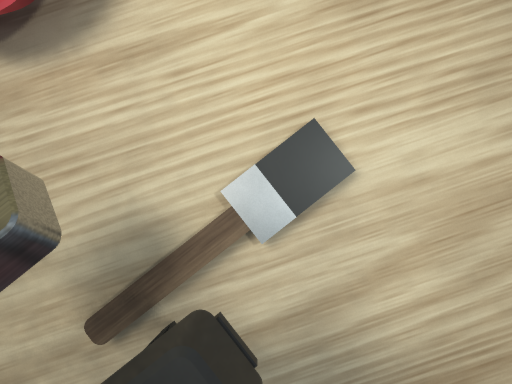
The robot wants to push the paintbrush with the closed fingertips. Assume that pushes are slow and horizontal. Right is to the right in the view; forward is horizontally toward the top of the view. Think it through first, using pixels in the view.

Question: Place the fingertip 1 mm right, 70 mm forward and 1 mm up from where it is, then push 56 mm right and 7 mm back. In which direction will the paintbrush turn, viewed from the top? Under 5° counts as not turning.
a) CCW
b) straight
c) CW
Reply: Center of mass: (235, 222)
Path: (173, 213) to (265, 224)
Looking along the push, its line passes 1 mm left of the center of mass.
That leaves almost no lever to turn it.
Answer: b
